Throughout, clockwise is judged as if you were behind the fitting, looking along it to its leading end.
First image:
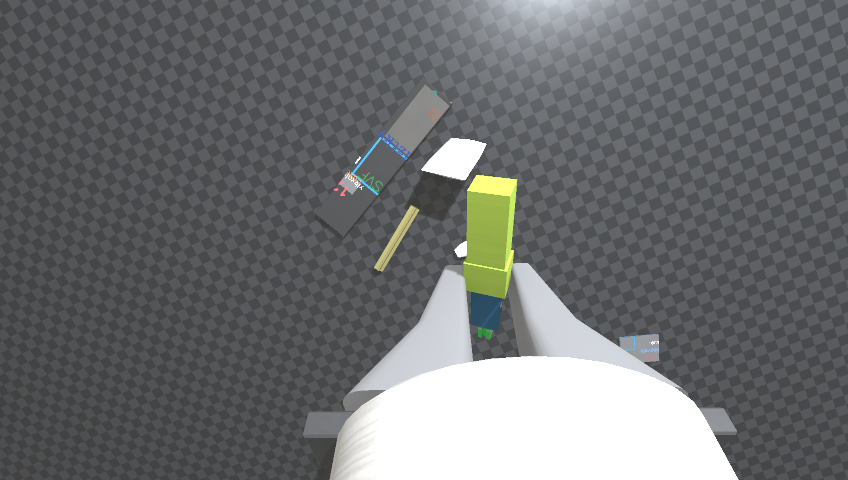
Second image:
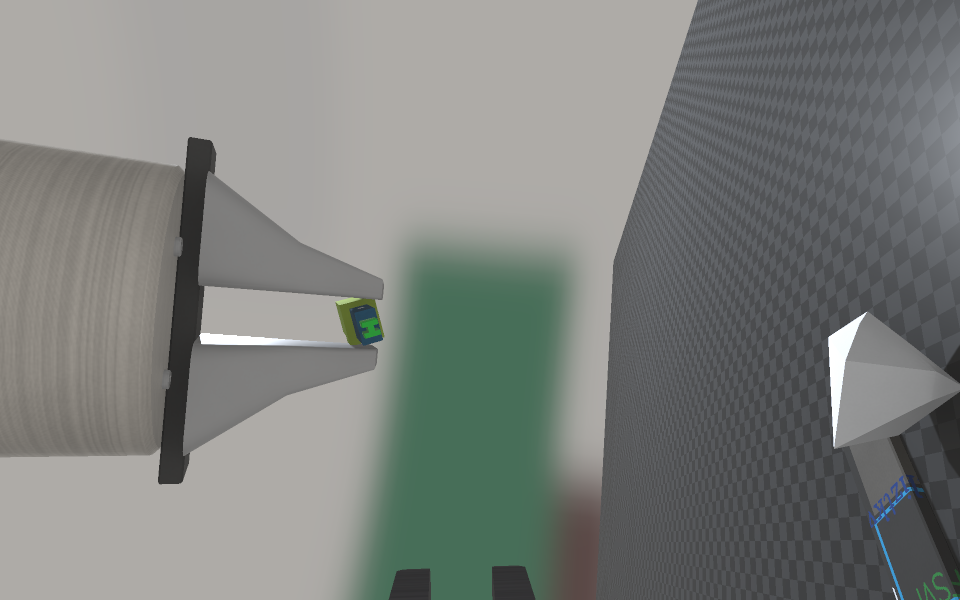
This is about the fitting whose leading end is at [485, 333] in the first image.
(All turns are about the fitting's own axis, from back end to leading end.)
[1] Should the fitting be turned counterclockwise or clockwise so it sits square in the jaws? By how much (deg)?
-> counterclockwise, 20°

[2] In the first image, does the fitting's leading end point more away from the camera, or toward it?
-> away

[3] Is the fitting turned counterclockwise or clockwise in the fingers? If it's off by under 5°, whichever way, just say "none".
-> clockwise
